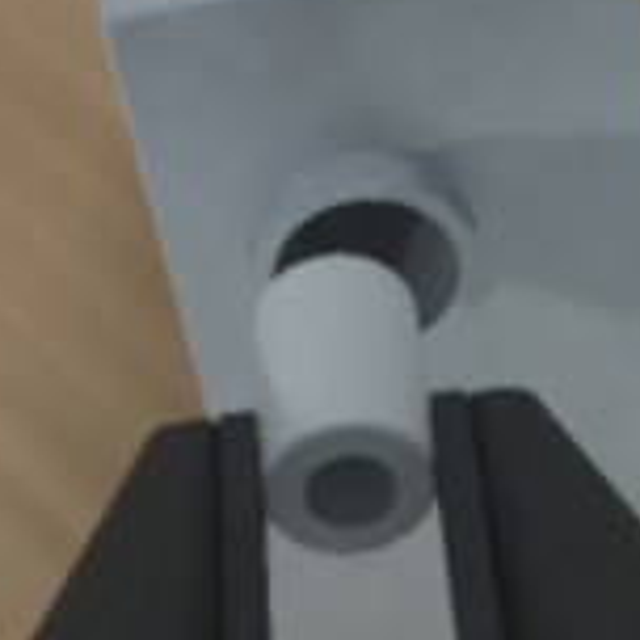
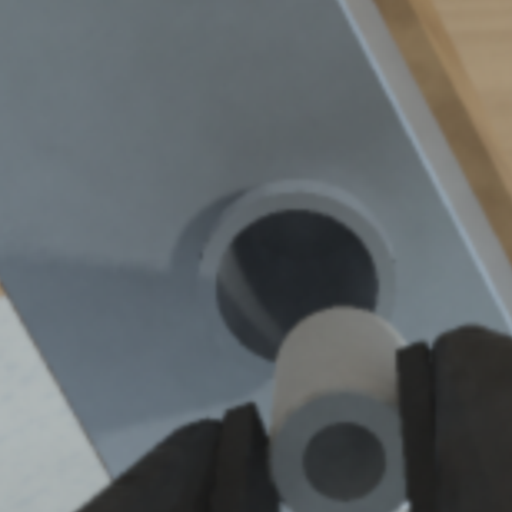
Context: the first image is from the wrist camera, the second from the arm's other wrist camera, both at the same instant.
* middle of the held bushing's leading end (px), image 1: [335, 320]
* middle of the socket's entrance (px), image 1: [366, 276]
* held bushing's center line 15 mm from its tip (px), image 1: [350, 491]
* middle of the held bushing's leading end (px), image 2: [344, 373]
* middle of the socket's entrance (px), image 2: [297, 288]
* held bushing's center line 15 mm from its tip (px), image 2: [344, 461]
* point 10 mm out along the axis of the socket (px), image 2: [293, 334]
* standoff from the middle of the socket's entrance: 9.4 mm
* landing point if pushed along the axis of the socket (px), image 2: [343, 327]
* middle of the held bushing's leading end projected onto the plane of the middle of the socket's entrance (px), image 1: [328, 227]

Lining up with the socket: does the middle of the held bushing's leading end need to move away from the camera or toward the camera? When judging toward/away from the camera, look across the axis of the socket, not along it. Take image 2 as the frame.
toward

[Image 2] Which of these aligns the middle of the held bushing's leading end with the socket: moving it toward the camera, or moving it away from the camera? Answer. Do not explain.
toward

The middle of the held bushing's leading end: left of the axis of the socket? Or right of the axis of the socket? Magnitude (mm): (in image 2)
right, 3.6 mm

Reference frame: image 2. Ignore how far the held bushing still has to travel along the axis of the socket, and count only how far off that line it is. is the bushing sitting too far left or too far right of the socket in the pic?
too far right
